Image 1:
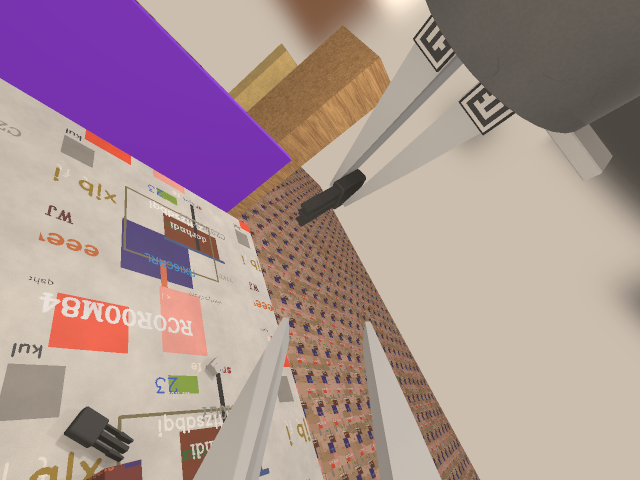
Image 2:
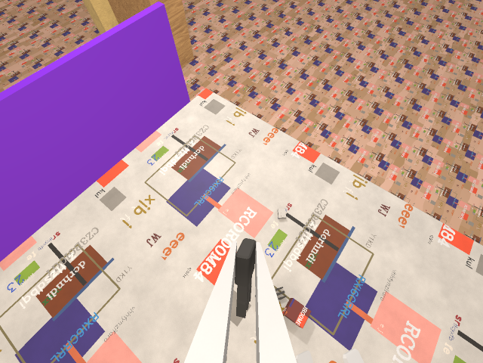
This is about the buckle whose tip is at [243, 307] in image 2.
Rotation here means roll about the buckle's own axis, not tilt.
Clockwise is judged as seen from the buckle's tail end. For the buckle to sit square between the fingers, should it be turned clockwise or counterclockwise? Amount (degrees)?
13° counterclockwise

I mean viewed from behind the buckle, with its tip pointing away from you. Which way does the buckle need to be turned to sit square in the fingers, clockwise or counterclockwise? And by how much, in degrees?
13° counterclockwise

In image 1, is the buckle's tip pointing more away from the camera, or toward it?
toward
